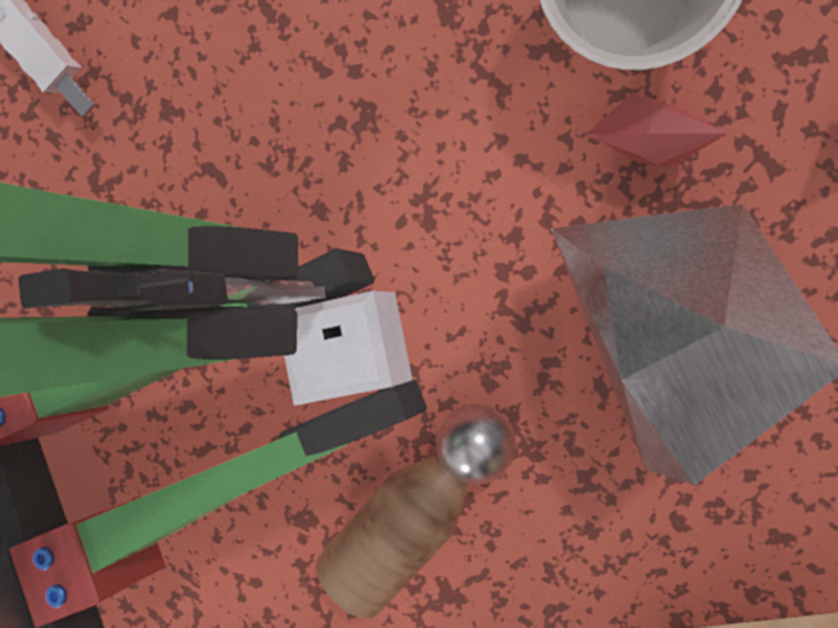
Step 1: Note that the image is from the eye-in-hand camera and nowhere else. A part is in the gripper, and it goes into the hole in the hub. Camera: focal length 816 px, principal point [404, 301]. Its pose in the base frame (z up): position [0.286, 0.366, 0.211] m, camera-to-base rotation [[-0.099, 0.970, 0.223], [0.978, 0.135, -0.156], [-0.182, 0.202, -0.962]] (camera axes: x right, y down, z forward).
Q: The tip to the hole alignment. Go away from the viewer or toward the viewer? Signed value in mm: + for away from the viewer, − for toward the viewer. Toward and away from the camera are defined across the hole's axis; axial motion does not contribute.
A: -1.6
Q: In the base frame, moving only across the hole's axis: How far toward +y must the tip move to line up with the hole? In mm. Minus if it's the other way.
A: +2.6
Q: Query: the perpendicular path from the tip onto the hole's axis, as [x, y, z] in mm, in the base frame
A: [6.7, 2.6, 1.7]
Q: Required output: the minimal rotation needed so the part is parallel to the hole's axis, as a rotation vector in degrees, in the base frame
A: [0, -1, 0]
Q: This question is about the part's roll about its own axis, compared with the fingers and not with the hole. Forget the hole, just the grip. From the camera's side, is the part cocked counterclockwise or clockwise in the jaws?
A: counterclockwise
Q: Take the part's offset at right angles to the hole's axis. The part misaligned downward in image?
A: No
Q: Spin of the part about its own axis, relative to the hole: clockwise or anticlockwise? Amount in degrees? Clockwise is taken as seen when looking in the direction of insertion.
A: Clockwise, 5°
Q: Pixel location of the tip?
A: [316, 293]
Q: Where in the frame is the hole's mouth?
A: [332, 332]
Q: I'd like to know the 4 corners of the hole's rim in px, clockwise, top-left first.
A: [321, 328], [340, 324], [342, 336], [323, 340]
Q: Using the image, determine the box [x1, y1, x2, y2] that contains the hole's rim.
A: [321, 324, 342, 340]
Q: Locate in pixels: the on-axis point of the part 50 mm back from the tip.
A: [164, 290]
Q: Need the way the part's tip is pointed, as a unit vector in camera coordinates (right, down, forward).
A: [0.26, 0.00, 0.96]
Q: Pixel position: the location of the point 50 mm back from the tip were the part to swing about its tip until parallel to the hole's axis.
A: [163, 284]
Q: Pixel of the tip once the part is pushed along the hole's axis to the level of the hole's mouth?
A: [323, 293]
